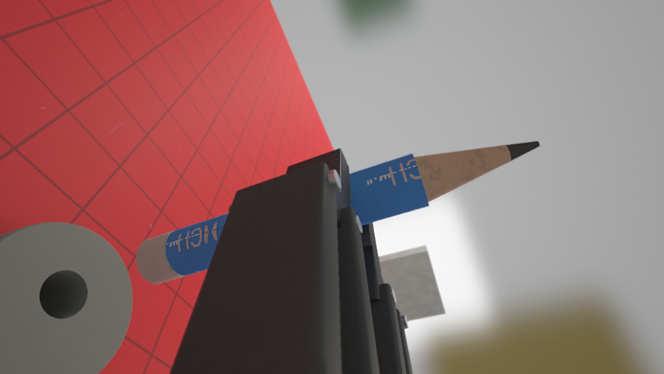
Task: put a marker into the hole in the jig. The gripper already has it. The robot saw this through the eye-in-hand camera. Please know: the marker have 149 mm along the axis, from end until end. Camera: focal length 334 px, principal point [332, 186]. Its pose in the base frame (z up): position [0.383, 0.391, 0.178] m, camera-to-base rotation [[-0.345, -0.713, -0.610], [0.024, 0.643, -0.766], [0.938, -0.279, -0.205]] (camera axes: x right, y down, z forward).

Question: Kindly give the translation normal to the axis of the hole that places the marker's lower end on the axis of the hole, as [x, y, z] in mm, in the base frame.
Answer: [1.1, 5.8, 0.0]

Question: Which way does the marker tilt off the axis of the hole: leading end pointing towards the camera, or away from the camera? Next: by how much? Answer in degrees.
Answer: 1 degree away

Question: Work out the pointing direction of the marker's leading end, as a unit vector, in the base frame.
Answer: [-0.02, 0.00, -1.00]

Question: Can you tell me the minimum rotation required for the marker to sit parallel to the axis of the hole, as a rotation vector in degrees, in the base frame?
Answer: [0, -1, 0]

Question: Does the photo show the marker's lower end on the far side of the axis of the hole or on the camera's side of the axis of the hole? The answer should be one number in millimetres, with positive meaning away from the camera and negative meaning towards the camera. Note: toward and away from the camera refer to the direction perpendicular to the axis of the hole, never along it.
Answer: 5.0

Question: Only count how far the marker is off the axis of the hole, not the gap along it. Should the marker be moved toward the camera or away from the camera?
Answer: toward the camera

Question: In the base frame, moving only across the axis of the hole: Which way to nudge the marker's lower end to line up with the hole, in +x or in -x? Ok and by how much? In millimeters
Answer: 1.1 mm +x

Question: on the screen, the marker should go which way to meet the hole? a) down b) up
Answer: a

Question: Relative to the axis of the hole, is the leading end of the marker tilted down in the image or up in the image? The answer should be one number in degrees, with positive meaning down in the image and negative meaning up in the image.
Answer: 1

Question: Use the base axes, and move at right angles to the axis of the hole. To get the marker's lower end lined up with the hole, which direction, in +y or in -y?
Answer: +y
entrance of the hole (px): [65, 293]
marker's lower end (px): [153, 261]
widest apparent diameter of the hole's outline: 51 px
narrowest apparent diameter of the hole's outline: 46 px
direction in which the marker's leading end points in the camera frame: [-0.93, 0.30, 0.22]
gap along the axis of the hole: 41.3 mm
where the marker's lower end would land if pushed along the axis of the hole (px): [75, 283]
